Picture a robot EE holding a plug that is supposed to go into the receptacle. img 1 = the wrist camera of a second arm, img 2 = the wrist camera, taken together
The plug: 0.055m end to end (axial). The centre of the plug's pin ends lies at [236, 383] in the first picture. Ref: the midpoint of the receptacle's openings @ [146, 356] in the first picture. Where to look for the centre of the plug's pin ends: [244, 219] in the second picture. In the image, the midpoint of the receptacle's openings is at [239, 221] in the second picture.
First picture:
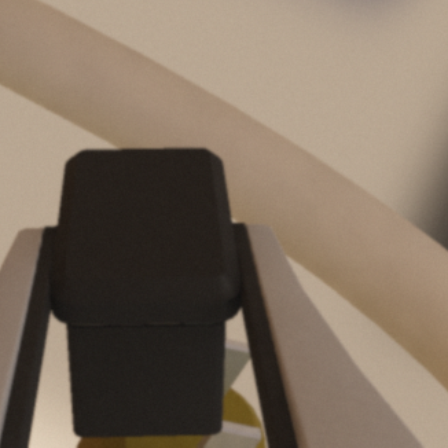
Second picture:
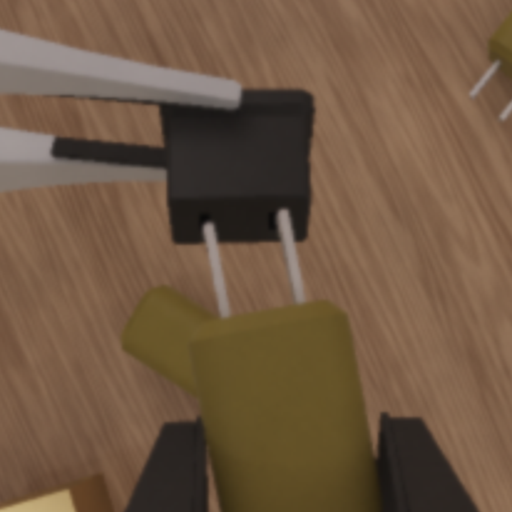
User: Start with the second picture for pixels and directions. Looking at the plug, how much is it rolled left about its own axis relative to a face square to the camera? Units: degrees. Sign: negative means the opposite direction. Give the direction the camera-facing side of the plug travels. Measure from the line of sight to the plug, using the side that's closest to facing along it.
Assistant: -4
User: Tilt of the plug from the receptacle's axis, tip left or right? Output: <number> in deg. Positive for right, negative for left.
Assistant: -10
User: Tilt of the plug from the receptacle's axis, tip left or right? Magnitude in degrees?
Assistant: left, 10°
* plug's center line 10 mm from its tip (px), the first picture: [209, 422]
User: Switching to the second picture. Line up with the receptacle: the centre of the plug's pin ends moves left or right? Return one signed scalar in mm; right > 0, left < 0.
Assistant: -0.9
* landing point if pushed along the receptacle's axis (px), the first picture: [237, 349]
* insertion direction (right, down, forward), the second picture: [-0.02, -0.98, 0.22]
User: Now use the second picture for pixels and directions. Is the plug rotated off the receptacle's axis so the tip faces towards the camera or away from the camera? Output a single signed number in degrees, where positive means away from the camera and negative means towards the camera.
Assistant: -20
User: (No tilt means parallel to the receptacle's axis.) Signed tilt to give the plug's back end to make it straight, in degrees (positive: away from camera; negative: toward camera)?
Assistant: -20°
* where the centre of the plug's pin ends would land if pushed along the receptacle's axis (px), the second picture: [244, 188]
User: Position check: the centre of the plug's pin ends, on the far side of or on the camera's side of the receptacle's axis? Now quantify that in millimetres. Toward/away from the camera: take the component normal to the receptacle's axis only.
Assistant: camera's side, 12.0 mm
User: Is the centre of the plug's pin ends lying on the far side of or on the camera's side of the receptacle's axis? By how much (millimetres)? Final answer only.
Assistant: camera's side, 12.0 mm
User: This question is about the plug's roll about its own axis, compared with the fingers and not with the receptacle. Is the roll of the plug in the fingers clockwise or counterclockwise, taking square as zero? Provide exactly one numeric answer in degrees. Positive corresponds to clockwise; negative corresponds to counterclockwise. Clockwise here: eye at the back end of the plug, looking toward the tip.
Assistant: 2
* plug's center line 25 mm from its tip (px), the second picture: [272, 363]
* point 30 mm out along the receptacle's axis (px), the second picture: [242, 375]
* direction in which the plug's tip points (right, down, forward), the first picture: [0.33, -0.76, -0.55]
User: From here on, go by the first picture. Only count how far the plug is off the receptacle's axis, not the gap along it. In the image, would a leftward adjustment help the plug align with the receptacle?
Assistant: Yes
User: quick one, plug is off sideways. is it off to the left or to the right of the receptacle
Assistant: to the right
